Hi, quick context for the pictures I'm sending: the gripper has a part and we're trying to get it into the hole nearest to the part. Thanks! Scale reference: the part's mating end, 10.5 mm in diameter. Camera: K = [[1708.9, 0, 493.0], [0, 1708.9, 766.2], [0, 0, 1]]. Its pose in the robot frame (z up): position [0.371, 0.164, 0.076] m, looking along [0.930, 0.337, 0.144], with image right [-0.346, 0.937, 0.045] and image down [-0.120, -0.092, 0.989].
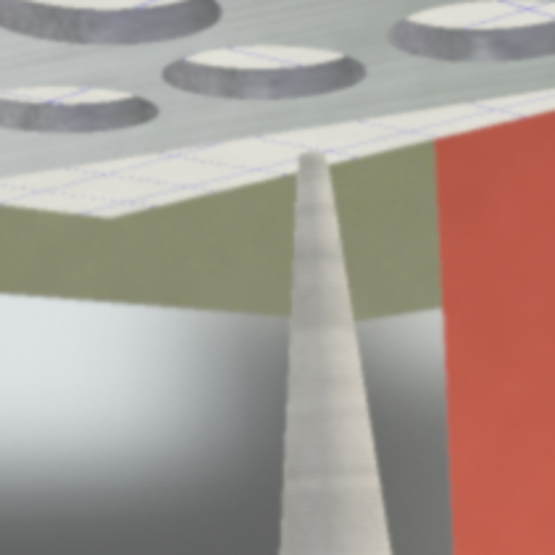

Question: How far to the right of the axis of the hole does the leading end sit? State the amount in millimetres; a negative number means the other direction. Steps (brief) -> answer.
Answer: Leading end at (312, 154), hole at (265, 74)
Gap along the axis ≈ 6.1 mm
Pushed straight in, it lands at (307, 71)
Its miss has a component of 42.6 px to the right
Scale that way ≈ 13.15 px/mm
Offset = 42.6 / 13.15 = 3.2 mm
Answer: 3.2
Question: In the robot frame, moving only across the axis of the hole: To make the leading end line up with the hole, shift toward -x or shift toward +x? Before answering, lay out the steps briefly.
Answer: Move to the right ≈ -3.2 mm, along [-0.25, 0.97, 0.00]
Move further from the camera ≈ 0.7 mm, along [0.97, 0.25, 0.00]
x: -3.2 × -0.25 + 0.7 × 0.97 = 1.5 mm
Answer: +x
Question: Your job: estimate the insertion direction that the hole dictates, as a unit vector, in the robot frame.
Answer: [0.00, 0.00, -1.00]
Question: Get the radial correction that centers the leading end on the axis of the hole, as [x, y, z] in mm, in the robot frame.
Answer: [1.5, -3.0, 0.0]
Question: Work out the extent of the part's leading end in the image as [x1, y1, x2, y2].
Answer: [298, 151, 325, 157]
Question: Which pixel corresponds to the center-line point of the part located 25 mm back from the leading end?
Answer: (331, 483)
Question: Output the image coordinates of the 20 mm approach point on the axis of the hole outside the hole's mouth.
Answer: (281, 342)
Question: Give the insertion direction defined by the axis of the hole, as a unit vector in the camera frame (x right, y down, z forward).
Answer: [-0.04, -0.99, -0.14]
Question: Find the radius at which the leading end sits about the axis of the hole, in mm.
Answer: 3.3 mm
